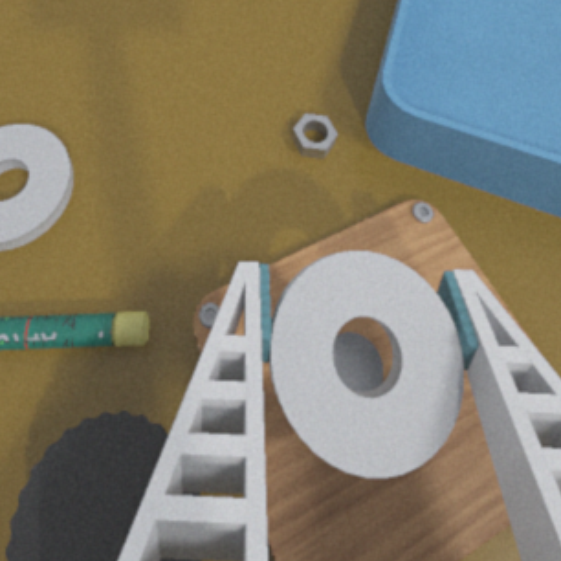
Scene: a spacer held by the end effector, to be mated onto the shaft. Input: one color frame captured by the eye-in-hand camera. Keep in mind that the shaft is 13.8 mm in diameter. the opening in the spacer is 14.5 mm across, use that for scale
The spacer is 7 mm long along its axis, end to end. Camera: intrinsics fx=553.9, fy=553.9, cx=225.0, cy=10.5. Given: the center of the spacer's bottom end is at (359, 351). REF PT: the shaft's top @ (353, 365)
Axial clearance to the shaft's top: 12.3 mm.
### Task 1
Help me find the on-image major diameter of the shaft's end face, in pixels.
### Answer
71

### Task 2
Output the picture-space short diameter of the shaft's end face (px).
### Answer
57

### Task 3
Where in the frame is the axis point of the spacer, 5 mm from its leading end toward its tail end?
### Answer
(365, 354)

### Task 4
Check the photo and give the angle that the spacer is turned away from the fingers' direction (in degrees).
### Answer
56

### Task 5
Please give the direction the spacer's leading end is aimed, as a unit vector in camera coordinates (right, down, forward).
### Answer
[-0.03, 0.42, 0.90]

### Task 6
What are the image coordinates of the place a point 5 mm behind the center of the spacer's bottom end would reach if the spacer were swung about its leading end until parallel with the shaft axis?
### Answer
(363, 346)

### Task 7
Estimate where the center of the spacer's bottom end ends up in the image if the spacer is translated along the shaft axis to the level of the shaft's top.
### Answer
(349, 363)

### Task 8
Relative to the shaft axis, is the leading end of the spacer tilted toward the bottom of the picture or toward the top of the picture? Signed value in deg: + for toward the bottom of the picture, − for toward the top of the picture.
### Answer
-17

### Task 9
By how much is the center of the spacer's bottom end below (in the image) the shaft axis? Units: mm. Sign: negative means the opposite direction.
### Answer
-0.4

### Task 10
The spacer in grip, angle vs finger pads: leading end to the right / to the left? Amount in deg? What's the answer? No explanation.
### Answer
2° left

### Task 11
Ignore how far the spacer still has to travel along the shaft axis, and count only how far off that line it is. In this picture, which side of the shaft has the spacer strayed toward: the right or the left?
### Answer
It has strayed toward the left.
